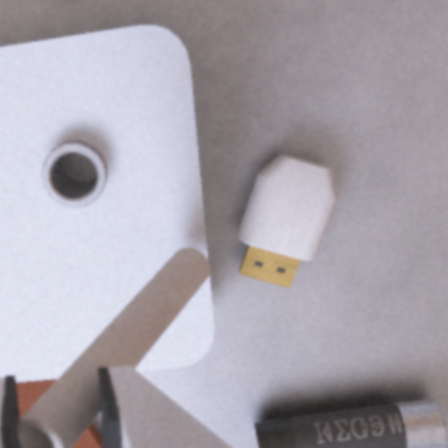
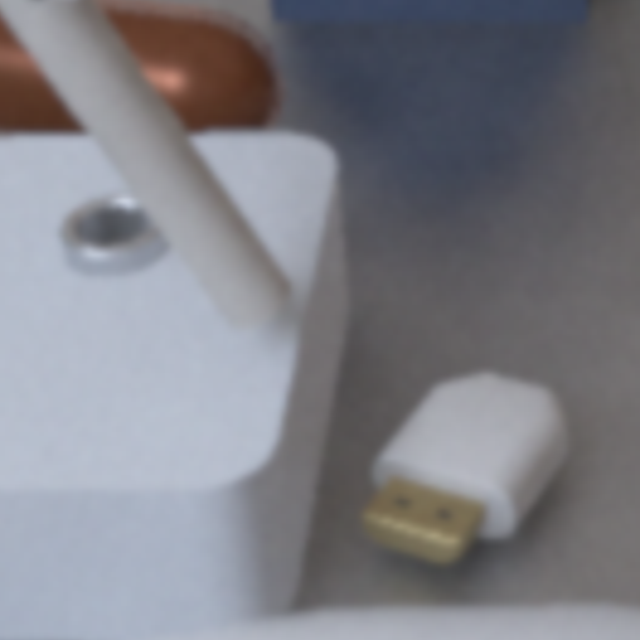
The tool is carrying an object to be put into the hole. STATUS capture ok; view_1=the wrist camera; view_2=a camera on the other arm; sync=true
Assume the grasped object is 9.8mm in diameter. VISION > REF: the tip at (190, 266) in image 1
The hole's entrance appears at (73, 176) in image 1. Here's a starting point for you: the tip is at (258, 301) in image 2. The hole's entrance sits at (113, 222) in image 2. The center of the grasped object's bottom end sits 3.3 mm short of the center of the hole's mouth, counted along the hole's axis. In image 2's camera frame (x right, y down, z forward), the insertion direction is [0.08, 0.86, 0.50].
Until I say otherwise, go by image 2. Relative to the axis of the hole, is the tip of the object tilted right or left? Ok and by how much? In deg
right, 24°
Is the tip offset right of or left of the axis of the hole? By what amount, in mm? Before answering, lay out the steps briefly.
Tip at (258, 301), hole at (113, 222)
Gap along the axis ≈ 3.3 mm
Pushed straight in, it lands at (261, 322)
Its miss has a component of 132.7 px right
Scale that way ≈ 7.38 px/mm
Offset = 132.7 / 7.38 = 18.0 mm
=> right, 18.0 mm
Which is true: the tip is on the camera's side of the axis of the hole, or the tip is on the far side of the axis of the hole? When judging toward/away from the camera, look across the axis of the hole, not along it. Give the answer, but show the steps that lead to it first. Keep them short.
Image 2: tip at (258, 301), hole at (113, 222)
Image 1: tip at (190, 266), hole at (73, 176)
Let g be the gap along the axis, d the offset away from image 2's camera, and s the offset to the right in image 2
s ≈ 18.0 mm
In image 2 it looks -13.2 mm out along the axis: 0.85 g + 0.53 d - 0.02 s = -13.2
In image 1 it looks 34.3 mm across the axis (right is positive): -0.8 d + 0.6 s = 34.3
Solving: g = 3.2 mm, d = -29.4 mm
=> camera's side
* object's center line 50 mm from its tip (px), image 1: (95, 376)
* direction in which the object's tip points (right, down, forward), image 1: [0.47, -0.46, 0.75]
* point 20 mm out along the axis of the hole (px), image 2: (93, 100)
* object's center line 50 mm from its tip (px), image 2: (53, 13)
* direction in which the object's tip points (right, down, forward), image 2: [0.47, 0.73, 0.50]
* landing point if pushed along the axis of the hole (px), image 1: (190, 262)
